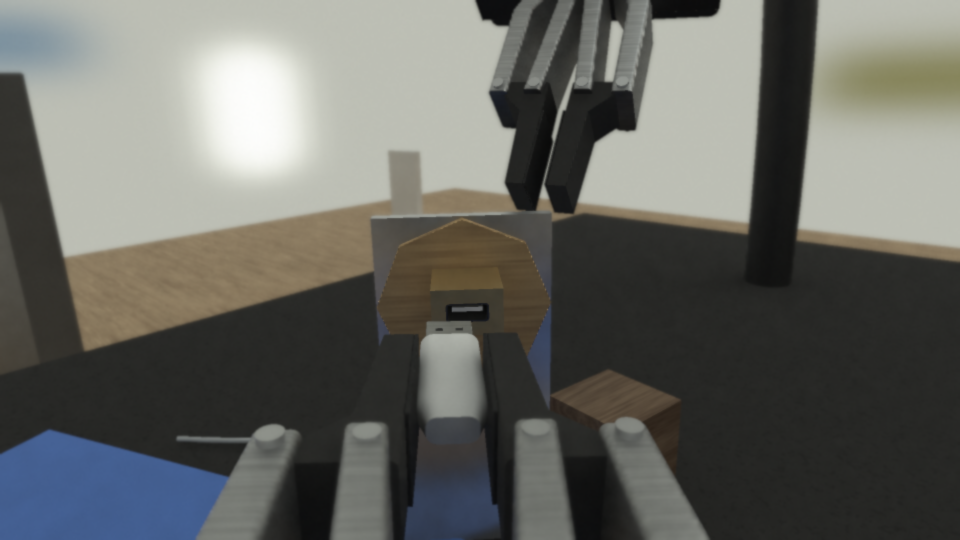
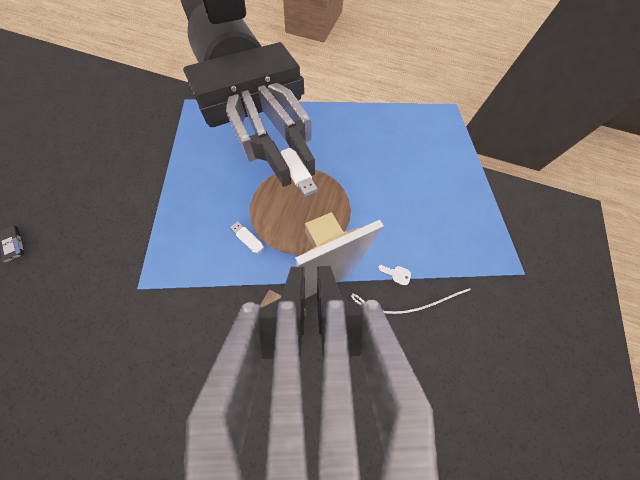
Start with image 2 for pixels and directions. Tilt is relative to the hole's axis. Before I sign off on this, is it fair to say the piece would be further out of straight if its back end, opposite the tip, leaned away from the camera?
Yes

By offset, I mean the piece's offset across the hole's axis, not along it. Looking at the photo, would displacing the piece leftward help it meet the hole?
Yes

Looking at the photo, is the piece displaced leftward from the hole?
No

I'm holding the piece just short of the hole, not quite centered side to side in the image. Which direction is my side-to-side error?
Rightward.

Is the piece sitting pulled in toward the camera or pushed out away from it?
Pulled in toward the camera, 3 mm.
